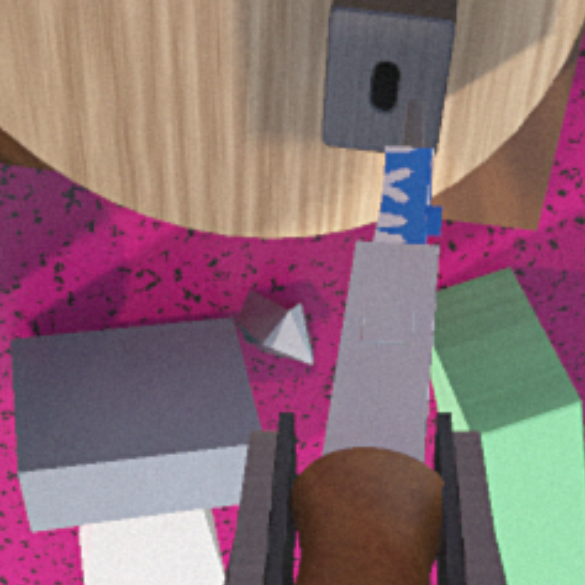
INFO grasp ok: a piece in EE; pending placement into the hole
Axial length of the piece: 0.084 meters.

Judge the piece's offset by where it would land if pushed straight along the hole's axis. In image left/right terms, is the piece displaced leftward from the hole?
No
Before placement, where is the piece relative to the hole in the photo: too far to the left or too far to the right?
It's too far to the right.
